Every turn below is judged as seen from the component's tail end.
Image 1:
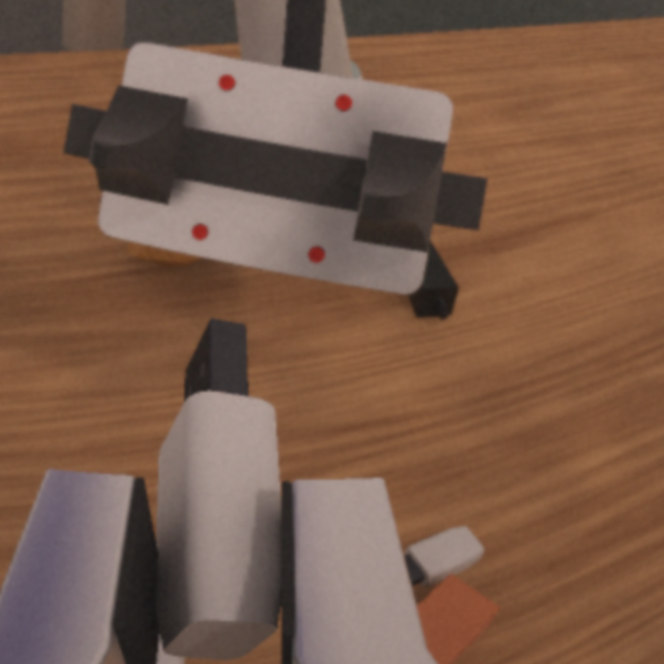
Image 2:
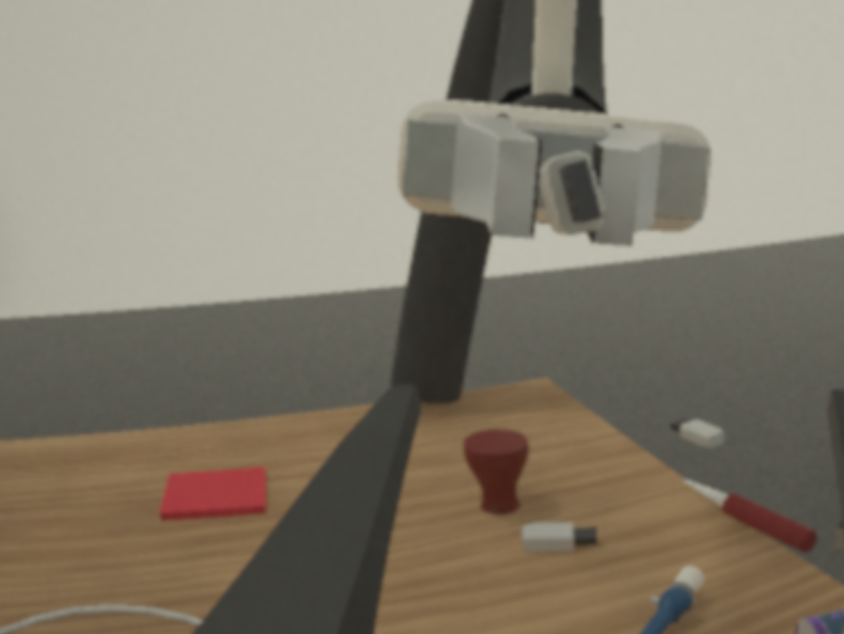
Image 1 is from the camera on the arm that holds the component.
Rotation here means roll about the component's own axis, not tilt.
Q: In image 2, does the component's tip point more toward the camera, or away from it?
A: toward
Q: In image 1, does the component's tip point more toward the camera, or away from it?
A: away
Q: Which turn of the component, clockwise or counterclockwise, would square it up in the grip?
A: counterclockwise
